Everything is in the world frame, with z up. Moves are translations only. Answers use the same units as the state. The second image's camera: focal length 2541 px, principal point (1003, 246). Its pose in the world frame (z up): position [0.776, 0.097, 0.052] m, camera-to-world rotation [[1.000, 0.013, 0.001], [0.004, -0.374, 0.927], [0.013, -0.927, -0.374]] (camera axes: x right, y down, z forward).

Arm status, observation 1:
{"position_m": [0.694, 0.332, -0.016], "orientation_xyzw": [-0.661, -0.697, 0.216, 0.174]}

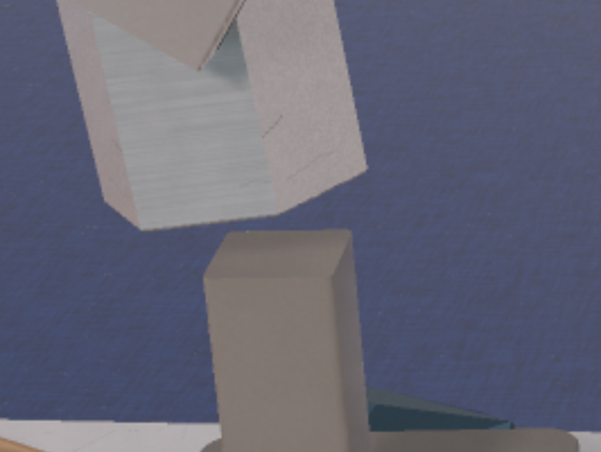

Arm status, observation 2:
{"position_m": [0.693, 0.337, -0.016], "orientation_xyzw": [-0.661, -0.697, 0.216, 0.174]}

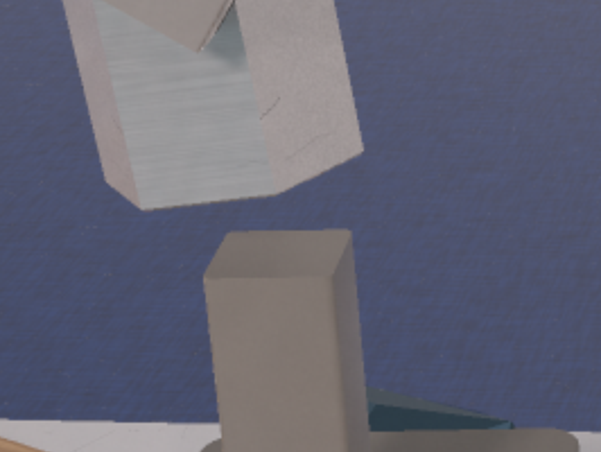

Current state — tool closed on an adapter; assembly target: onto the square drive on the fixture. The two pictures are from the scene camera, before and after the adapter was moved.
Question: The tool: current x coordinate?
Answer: 0.693 m
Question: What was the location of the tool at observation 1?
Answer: [0.694, 0.332, -0.016]
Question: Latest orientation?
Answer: [-0.661, -0.697, 0.216, 0.174]
